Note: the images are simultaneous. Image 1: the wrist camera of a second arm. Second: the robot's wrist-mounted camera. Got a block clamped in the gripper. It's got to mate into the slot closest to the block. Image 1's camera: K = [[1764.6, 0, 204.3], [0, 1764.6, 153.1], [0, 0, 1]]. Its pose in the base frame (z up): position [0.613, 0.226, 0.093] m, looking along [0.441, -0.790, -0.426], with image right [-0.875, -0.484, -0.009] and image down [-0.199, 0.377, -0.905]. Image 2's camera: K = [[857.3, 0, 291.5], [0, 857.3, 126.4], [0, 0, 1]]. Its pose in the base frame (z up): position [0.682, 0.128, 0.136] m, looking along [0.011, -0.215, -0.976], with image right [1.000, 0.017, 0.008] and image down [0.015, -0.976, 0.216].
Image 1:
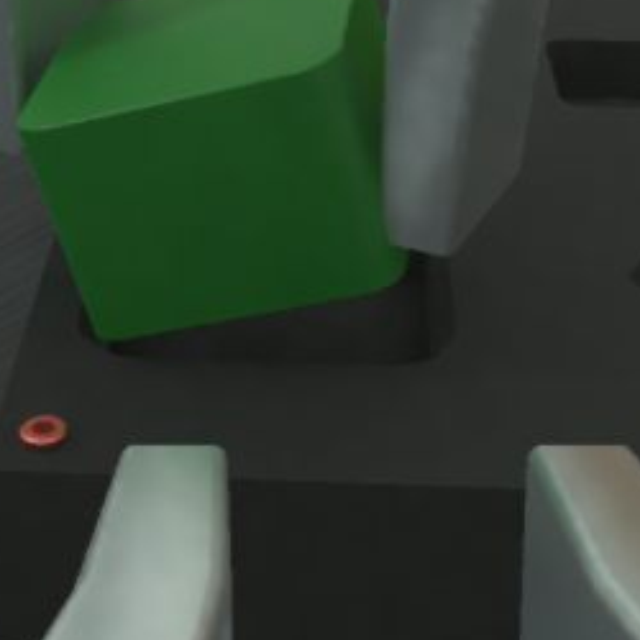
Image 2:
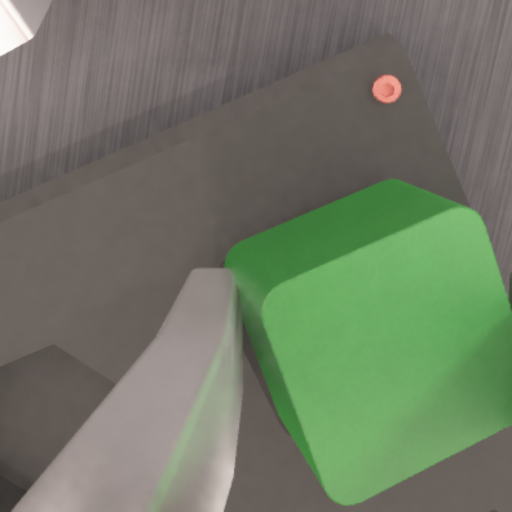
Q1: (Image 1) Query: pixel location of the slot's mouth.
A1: (270, 266)
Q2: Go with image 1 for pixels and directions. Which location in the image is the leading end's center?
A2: (263, 237)
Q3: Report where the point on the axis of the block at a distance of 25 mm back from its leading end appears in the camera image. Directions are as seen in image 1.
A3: (198, 41)
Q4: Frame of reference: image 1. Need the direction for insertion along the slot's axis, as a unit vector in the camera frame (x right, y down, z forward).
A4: [0.01, 0.90, 0.43]
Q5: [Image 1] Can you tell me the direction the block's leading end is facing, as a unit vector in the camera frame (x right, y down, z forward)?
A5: [0.30, 0.87, 0.39]
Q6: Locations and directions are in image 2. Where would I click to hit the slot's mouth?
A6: (355, 319)
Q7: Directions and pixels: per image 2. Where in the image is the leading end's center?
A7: (346, 303)
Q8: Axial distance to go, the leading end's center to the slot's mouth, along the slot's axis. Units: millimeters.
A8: 8 mm
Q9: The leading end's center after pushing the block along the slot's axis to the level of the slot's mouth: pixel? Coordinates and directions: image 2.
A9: (343, 285)
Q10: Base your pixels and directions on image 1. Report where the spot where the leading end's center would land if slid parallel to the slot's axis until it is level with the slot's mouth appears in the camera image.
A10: (263, 296)
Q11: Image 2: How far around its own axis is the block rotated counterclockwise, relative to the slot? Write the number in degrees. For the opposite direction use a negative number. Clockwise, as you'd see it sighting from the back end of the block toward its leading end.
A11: -5
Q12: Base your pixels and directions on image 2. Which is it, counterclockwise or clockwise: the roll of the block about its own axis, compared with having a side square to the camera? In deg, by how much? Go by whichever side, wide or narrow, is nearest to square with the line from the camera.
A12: clockwise, 27 degrees
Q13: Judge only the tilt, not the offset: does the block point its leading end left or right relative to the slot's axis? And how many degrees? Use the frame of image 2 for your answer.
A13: left, 16 degrees
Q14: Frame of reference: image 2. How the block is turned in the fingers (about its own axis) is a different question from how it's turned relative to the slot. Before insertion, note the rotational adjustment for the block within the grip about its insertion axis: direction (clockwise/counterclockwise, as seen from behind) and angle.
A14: Clockwise, 20°
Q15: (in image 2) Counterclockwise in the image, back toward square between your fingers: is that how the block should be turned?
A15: No
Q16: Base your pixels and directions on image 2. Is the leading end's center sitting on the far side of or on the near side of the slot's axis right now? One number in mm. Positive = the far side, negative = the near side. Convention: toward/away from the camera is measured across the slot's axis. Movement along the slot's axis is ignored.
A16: -7
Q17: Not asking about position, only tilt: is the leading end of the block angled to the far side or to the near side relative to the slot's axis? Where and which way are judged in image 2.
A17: far side
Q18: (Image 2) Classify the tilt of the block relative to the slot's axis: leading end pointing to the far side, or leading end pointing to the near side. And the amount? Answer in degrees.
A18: far side, 4 degrees
